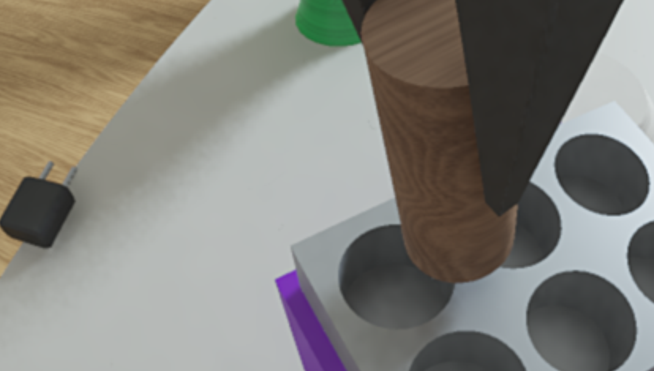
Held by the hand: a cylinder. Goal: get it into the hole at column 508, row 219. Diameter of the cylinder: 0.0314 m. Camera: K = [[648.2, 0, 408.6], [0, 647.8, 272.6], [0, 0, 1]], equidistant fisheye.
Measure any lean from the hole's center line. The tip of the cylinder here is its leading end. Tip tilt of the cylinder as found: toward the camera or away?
As found, the tip is tilted 3.6° away from the camera.
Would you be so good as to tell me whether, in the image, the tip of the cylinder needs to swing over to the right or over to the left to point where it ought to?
It needs to swing 7.1° over to the left.
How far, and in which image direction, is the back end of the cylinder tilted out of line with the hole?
7.1° to the left
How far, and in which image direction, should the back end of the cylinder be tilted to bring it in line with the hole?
7.1° to the right
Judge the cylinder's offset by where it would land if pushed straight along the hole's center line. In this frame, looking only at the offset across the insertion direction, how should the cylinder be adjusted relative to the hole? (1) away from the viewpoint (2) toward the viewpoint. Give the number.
1
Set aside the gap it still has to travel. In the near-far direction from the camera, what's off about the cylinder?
It's too near the camera.
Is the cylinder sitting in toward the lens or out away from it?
in
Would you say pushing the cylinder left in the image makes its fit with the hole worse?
Yes
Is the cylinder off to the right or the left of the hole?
It's off to the left.
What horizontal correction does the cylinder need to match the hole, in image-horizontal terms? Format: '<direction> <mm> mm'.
right 13 mm
